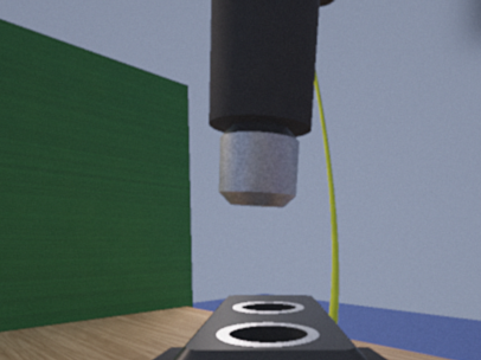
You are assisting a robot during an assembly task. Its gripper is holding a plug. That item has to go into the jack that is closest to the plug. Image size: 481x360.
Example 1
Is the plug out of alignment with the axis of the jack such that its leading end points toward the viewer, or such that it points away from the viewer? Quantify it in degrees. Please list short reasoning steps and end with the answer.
If it were straight, the plug would be seen about 96° from end-on
It's seen about 91° from end-on
Its rear end leans 96 - 91 = 5° toward the viewer, so its leading end points away from the viewer
=> away, 5°
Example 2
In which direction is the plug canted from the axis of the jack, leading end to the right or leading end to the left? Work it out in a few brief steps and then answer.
Leading end at [257, 206]
30 mm back along its center line: [264, 32]
If it were straight, that would be at [256, 38]
The difference has a component of 8.0 px to the right
At about 5.58 px/mm, that's 8.0 / 5.58 = 1.4 mm
Its rear end leans asin(1.4 / 30) = 3° that way, so its leading end points to the left
=> left
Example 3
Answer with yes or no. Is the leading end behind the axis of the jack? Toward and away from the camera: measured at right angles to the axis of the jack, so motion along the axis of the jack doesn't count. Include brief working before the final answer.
Leading end at [257, 206], jack at [268, 333]
Gap along the axis ≈ 23.9 mm
Pushed straight in, it lands at [257, 329]
Its miss has a component of 3.9 px away from the viewer
Scale that way ≈ 1.17 px/mm
Offset = 3.9 / 1.17 = 3.3 mm
=> yes
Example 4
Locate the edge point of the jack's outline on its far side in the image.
[267, 325]
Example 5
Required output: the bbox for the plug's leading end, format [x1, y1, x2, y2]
[230, 204, 283, 207]
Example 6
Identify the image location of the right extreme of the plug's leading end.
[283, 207]
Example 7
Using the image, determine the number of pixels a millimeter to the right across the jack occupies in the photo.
5.3
